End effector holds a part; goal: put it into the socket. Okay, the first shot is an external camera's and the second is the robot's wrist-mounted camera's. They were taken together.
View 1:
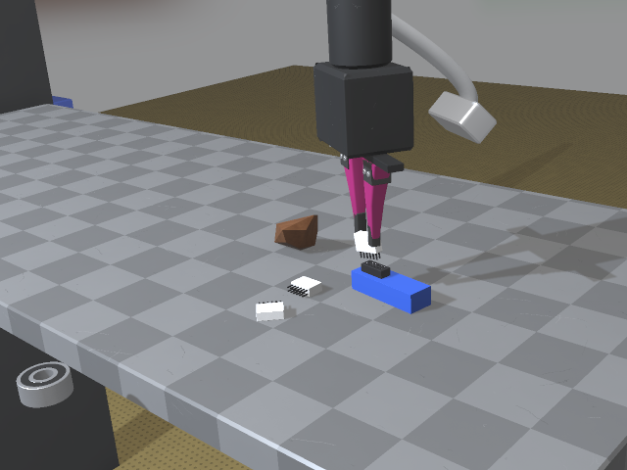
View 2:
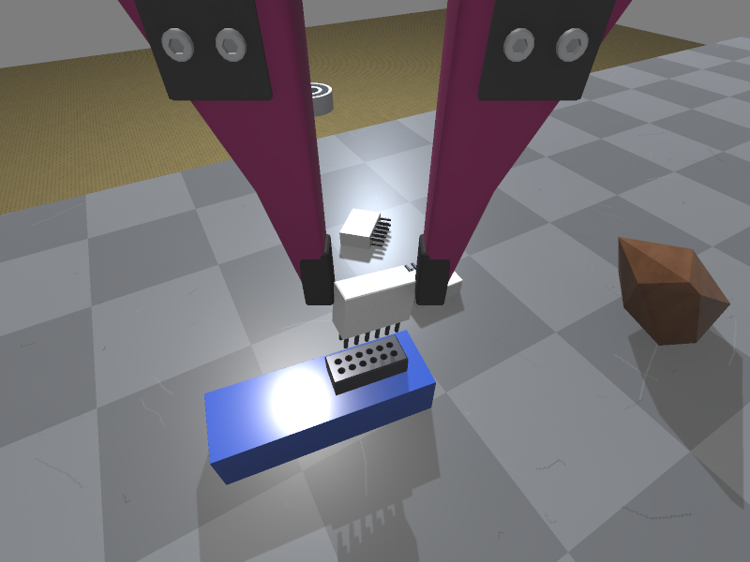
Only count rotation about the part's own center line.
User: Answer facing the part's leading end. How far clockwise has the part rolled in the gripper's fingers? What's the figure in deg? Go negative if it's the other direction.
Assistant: 27

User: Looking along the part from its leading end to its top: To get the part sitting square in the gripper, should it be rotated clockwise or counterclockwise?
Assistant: Counterclockwise

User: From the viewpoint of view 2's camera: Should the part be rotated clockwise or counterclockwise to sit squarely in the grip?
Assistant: Clockwise
